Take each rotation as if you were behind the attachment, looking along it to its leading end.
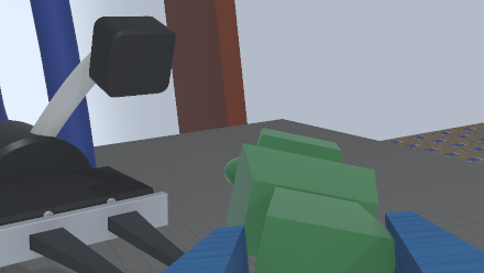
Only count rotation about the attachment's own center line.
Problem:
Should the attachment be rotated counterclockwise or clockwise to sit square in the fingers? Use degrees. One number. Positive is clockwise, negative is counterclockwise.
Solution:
-17
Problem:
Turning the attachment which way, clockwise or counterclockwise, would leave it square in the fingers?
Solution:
Counterclockwise
